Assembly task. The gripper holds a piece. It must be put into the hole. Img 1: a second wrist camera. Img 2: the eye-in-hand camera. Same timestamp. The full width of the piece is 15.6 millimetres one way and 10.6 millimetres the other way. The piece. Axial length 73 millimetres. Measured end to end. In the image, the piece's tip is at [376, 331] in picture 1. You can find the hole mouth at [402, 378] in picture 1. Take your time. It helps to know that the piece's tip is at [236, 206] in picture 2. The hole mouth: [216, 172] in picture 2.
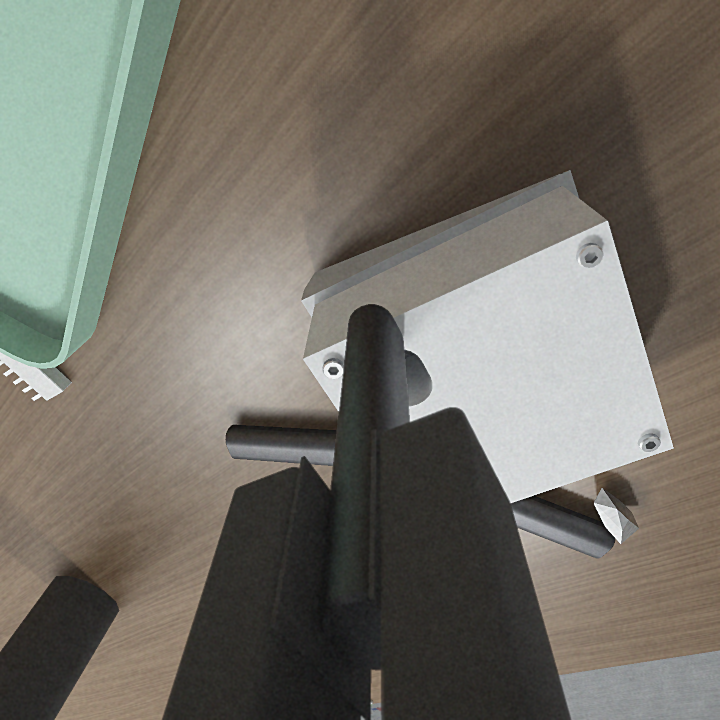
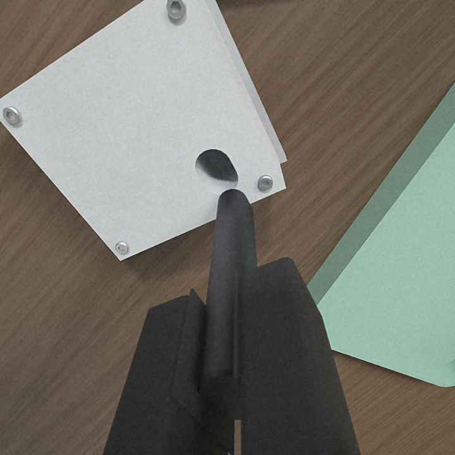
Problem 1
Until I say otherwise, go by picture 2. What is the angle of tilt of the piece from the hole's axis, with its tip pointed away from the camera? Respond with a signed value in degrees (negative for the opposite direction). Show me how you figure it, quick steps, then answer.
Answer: Tip at [236, 206]
50 mm back along its center line: [234, 305]
If it were straight, that would be at [231, 306]
The difference has a component of 1.0 px towards the camera
At about 3.02 px/mm, that's 1.0 / 3.02 = 0.3 mm
Its rear end leans asin(0.3 / 50) = 0° that way
Answer: 0
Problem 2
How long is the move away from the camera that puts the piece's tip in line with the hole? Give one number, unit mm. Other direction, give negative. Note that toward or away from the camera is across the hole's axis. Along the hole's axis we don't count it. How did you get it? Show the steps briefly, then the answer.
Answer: Picture 2: tip at [236, 206], hole at [216, 172]
Picture 1: tip at [376, 331], hole at [402, 378]
Let g be the gap along the axis, d the offset away from picture 2's camera, and s the offset to the right in picture 2
s ≈ 8.0 mm
In picture 2 it looks 10.9 mm out along the axis: 0.39 g + 0.92 d - 0.08 s = 10.9
In picture 1 it looks -11.4 mm out along the axis: 0.55 g - 0.81 d - 0.17 s = -11.4
Solving: g = 0.1 mm, d = 12.5 mm
Answer: -12.5
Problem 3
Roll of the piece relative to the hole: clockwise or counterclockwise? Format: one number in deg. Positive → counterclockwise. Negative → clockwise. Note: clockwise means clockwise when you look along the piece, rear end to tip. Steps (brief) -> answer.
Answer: Across its tip, its midline runs from [224, 211] to [247, 201]
Matched to the hole, that would run from [224, 211] to [247, 201]
So it's rolled about 0°
Answer: 0
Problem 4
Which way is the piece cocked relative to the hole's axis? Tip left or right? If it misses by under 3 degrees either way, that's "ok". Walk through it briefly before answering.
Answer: Tip at [236, 206]
50 mm back along its center line: [234, 305]
If it were straight, that would be at [231, 306]
The difference has a component of 2.0 px right
At about 4.17 px/mm, that's 2.0 / 4.17 = 0.5 mm
Its rear end leans asin(0.5 / 50) = 1° that way, so its tip points left
Answer: ok
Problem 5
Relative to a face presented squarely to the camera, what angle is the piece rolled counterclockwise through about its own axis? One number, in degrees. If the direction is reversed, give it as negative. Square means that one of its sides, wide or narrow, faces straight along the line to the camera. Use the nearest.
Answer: +28
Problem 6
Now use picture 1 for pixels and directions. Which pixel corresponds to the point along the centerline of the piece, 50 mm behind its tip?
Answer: [374, 490]
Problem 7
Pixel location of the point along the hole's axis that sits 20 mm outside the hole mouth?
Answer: [407, 430]
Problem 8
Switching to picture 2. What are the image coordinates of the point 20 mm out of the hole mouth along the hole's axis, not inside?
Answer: [212, 199]
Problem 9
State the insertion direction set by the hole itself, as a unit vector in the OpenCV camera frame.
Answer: [0.03, -0.52, 0.85]
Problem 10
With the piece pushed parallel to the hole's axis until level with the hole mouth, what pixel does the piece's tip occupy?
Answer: [236, 206]
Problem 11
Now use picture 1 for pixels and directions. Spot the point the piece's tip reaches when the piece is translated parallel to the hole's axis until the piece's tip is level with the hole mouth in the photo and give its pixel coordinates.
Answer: [376, 331]
